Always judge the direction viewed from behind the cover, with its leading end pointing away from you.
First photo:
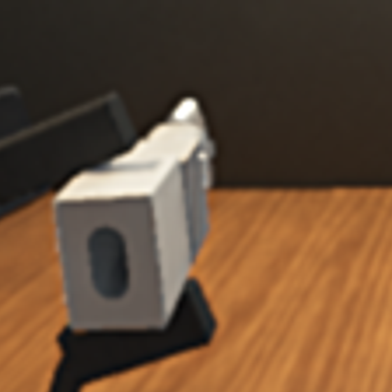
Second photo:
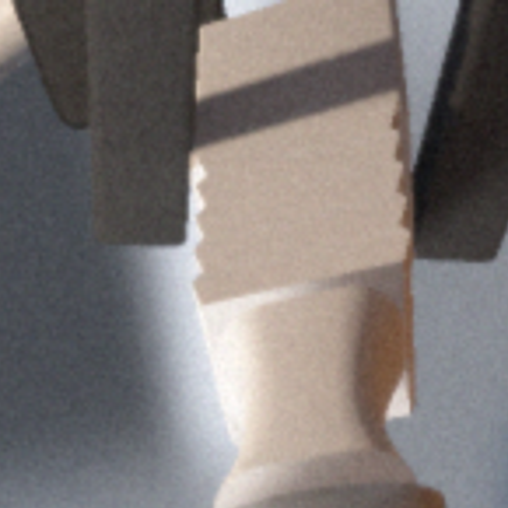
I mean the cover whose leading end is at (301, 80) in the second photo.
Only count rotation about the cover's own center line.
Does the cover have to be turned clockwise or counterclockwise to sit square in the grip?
clockwise
